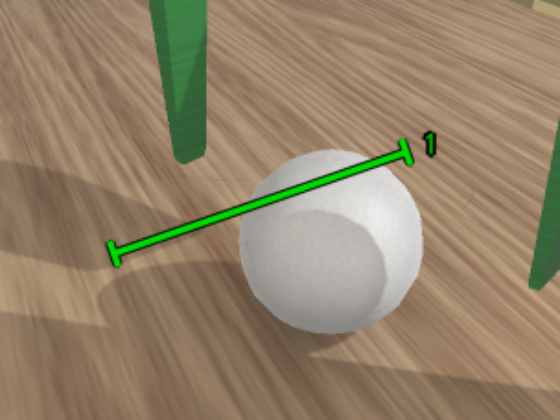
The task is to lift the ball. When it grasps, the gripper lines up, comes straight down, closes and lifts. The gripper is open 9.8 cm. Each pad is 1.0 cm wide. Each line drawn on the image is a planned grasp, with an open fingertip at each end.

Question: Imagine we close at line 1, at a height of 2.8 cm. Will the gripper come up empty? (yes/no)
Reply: yes
